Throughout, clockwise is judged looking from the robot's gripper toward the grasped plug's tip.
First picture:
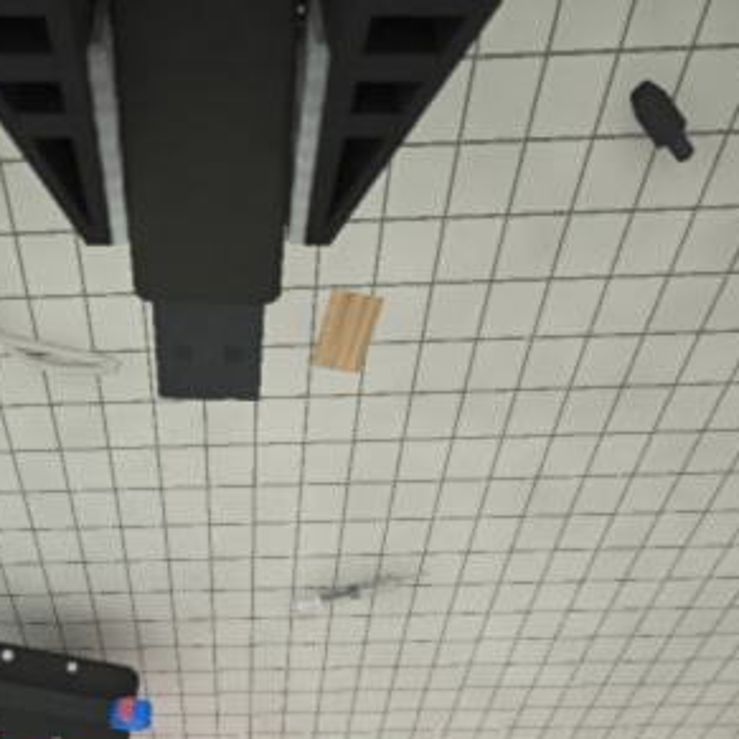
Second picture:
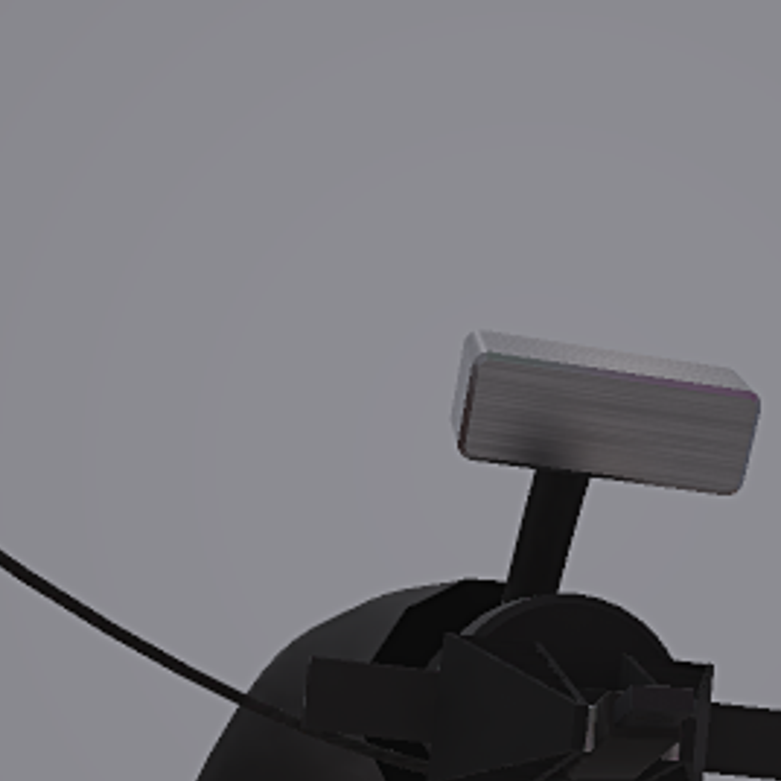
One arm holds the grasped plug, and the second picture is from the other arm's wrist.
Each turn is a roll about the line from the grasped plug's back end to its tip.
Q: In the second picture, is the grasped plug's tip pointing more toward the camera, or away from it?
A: Toward
